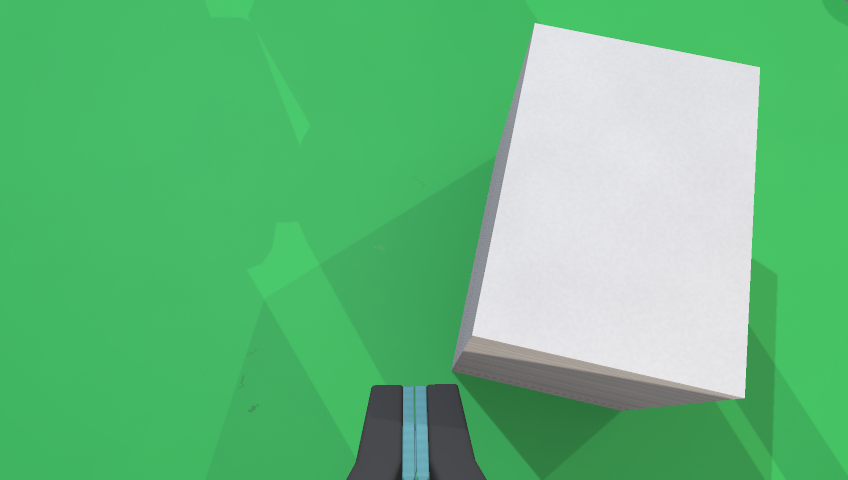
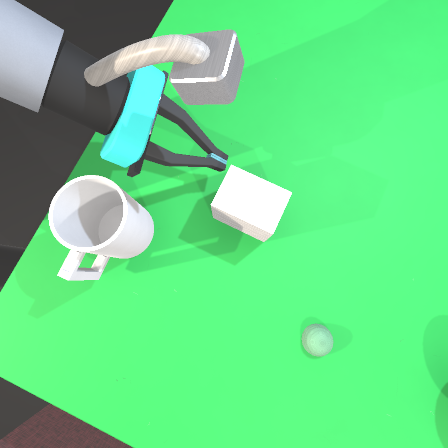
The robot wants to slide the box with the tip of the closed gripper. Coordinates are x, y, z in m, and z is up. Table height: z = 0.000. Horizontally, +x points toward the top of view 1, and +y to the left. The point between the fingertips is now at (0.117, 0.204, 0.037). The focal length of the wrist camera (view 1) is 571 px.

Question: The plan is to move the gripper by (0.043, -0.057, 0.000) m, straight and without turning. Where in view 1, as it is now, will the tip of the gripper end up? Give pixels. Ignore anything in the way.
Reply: (649, 217)

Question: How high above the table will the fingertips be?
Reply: 0.037 m

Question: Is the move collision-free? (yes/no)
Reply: no
